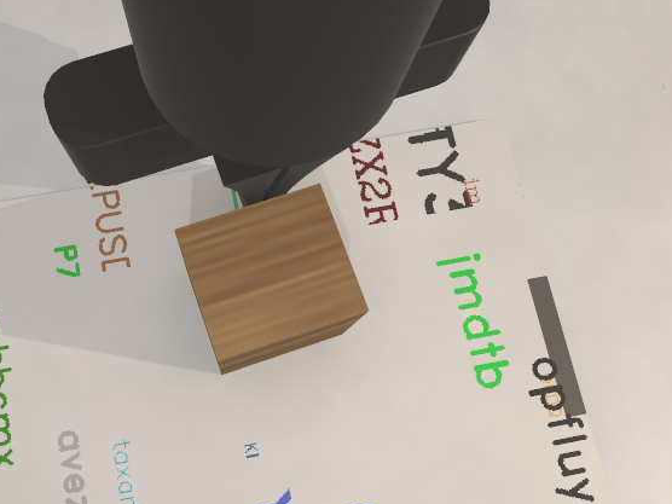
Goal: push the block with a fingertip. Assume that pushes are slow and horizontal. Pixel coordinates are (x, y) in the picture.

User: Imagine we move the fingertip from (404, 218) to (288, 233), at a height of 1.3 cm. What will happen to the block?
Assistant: It slides, and turns counterclockwise by about 15° (seen from above).
